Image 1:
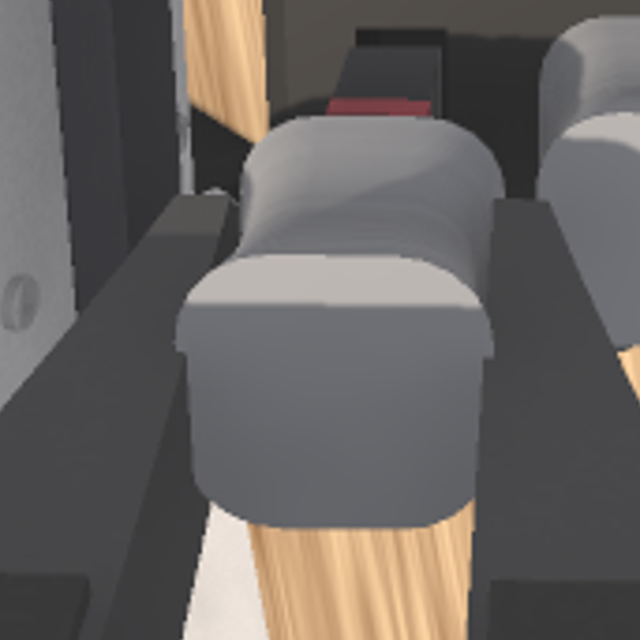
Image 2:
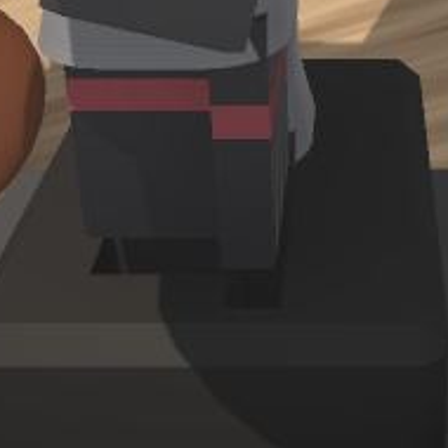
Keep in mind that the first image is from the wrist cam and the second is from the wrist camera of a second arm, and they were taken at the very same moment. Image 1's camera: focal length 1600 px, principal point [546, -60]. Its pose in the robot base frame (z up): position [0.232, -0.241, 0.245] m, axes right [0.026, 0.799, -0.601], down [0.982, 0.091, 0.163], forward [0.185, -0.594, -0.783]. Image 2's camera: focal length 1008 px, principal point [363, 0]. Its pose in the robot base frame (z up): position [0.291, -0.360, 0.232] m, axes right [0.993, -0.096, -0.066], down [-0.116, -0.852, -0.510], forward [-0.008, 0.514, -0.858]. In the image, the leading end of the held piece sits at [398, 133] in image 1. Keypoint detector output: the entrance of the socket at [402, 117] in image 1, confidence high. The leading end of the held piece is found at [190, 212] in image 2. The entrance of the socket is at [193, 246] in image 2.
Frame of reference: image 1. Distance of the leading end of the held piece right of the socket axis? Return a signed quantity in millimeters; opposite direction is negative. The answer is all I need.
-0.1
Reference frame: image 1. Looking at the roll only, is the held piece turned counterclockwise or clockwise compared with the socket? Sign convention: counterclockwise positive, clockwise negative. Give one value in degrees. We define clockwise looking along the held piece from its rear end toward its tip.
0.0
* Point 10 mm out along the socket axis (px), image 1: [391, 167]
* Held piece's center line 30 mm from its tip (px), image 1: [354, 317]
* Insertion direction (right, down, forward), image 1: [0.01, -0.29, 0.96]
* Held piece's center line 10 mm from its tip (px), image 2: [182, 110]
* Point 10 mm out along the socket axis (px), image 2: [186, 147]
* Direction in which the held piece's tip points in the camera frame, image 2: [0.00, 0.92, 0.38]
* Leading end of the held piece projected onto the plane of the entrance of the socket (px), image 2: [192, 246]
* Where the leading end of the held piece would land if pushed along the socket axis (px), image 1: [402, 116]
